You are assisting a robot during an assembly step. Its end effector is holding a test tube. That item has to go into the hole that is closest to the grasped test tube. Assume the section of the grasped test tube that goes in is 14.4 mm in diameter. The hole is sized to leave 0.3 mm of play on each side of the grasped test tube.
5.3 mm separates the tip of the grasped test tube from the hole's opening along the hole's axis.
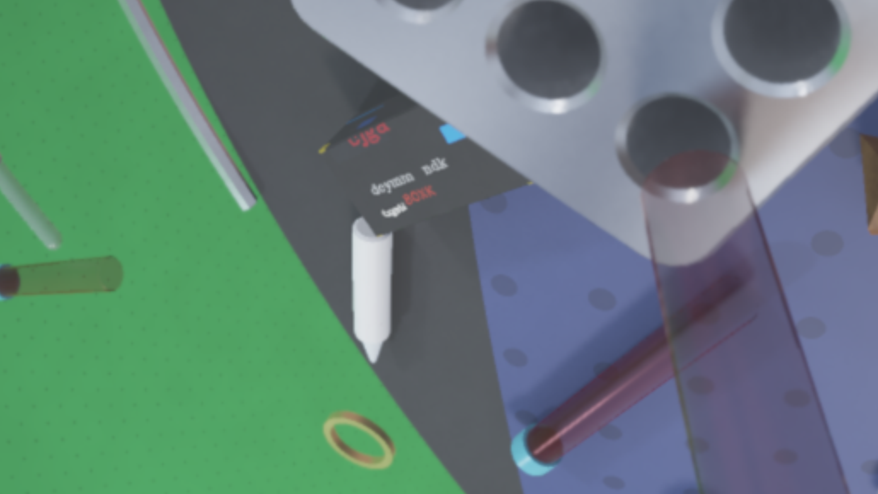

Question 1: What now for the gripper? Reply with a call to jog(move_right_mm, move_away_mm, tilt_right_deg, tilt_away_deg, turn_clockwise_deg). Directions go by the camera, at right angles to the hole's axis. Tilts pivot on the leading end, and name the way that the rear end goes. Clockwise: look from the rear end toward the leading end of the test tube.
jog(-3.8, -1.6, -21, -4, 0)

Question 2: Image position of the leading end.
[693, 187]

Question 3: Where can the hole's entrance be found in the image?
[676, 149]

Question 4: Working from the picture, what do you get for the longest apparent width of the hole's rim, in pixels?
108

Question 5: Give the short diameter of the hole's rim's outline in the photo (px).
92

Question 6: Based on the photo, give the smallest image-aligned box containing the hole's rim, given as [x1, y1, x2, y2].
[623, 100, 730, 194]

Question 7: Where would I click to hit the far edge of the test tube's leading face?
[679, 222]

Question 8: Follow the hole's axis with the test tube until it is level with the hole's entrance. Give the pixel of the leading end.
[699, 167]
